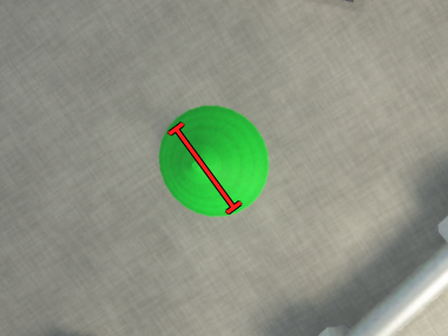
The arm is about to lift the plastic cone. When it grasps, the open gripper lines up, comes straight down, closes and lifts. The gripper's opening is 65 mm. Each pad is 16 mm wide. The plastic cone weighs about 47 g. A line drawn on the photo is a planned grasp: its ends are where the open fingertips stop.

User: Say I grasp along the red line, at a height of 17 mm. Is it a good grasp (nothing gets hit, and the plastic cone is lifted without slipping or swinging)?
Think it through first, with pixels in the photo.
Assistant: Open fingertips: (176, 128) and (233, 207)
Way in: clear.
The fingers overlap it by 12 mm from their tips.
They meet a corner or a slope.
That's too steep for friction to hold.
Answer: No.
